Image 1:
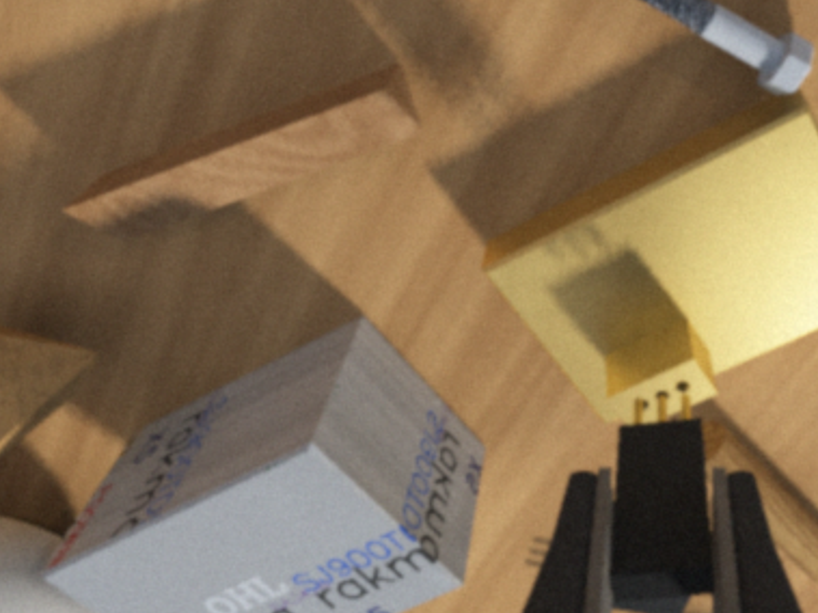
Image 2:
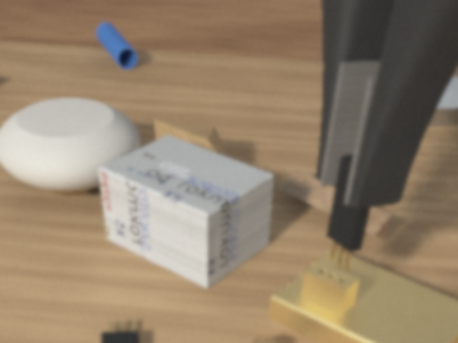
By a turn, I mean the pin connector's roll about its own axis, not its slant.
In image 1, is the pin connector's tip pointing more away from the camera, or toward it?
away
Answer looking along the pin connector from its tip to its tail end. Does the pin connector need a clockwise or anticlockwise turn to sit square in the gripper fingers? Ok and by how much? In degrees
6° anticlockwise
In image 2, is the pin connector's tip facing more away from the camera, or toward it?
away
